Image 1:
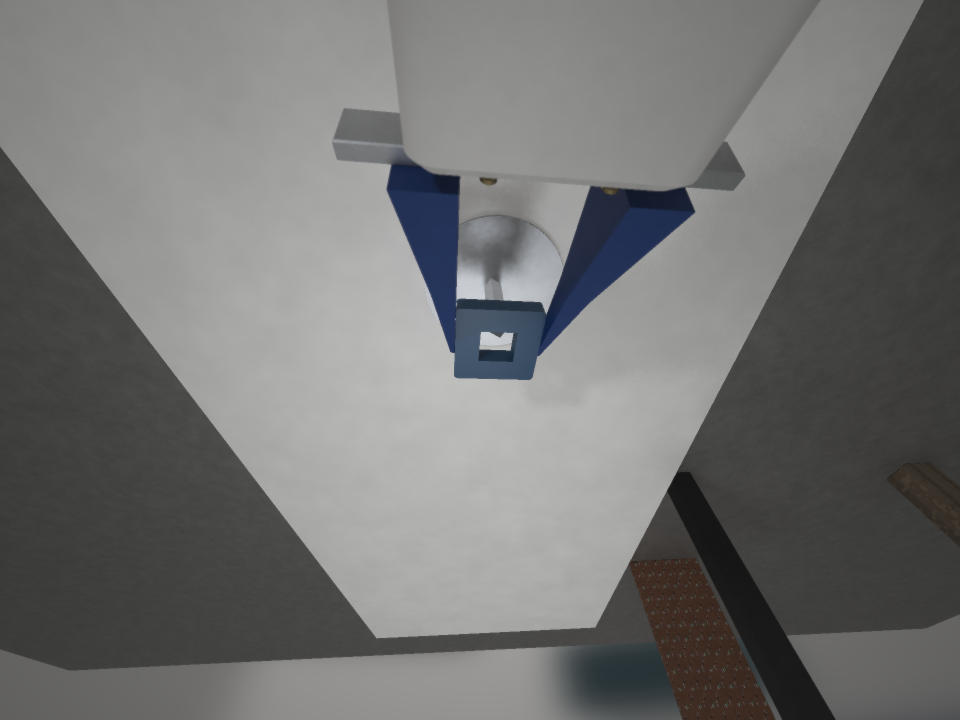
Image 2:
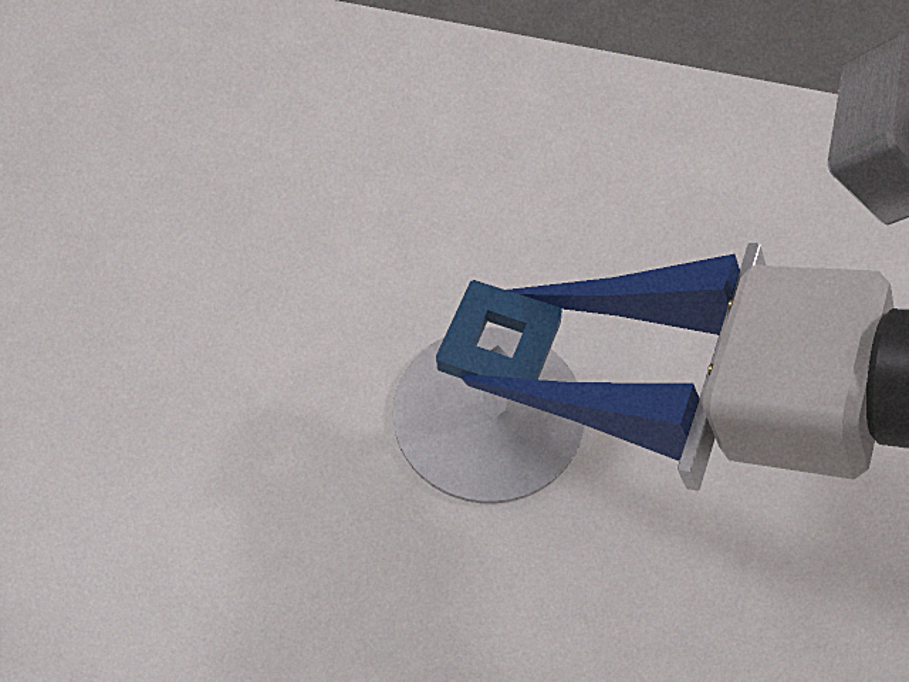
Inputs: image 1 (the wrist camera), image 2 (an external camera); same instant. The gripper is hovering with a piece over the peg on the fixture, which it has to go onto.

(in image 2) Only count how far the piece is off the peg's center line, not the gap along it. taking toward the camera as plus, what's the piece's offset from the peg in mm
-2.0 mm

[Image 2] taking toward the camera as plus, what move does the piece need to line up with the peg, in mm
+2.0 mm

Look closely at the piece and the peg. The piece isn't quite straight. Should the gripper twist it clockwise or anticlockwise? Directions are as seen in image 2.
clockwise

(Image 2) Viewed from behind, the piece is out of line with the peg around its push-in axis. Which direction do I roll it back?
Clockwise

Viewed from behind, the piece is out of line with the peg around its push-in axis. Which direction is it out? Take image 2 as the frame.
Counterclockwise
